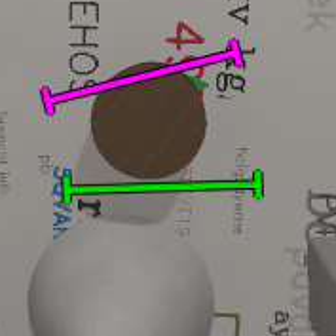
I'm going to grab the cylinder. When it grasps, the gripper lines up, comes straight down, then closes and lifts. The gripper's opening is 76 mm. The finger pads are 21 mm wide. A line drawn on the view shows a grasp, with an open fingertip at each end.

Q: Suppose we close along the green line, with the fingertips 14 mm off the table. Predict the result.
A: A finger catches its edge, and pushes it aside.
